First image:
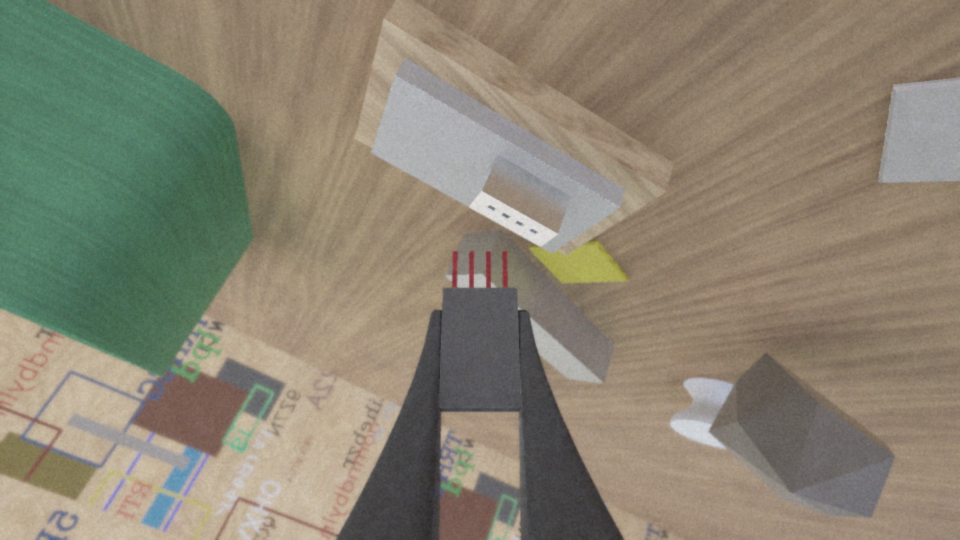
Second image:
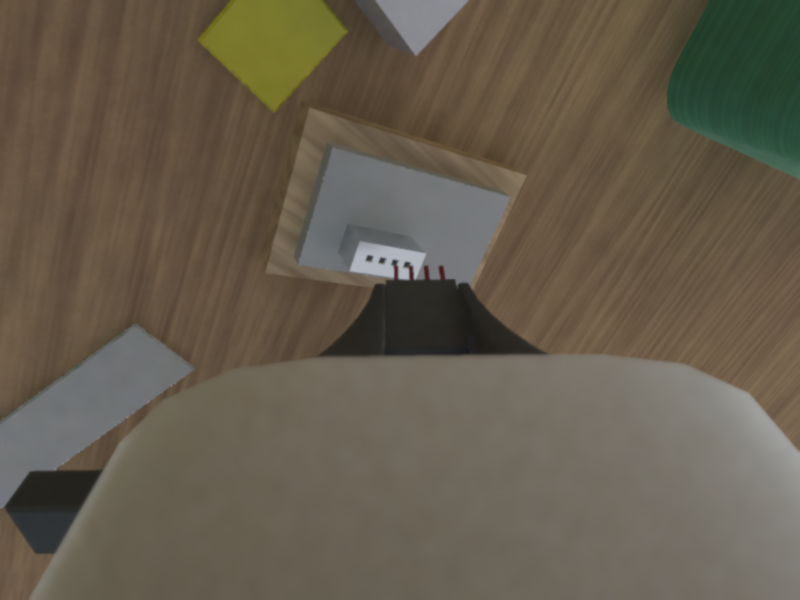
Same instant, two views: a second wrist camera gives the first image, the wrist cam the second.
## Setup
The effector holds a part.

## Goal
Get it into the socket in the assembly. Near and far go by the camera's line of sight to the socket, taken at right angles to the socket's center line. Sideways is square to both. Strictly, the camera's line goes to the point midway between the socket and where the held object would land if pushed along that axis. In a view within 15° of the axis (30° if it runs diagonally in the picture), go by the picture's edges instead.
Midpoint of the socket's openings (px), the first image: (512, 220)
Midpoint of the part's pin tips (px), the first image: (479, 251)
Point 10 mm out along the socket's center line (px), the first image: (496, 258)
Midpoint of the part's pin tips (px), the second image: (418, 267)
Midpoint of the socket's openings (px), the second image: (388, 262)
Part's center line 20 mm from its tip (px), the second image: (422, 316)
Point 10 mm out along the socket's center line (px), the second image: (403, 282)
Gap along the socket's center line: 8.6 mm
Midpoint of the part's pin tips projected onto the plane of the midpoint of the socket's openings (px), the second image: (404, 250)
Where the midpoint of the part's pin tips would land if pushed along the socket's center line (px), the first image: (493, 219)
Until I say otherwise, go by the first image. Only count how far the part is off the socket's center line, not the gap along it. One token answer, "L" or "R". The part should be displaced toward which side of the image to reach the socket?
R
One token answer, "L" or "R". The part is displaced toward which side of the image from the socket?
L
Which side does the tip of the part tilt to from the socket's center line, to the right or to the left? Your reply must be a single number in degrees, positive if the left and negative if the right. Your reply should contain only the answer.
20.8
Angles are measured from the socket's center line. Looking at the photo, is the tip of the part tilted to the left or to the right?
To the left.
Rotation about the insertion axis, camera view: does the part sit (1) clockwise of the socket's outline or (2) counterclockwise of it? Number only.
2
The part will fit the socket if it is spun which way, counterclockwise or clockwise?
clockwise
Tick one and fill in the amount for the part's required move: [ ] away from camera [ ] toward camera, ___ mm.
Toward camera, 2.9 mm
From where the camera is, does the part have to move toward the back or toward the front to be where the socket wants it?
front
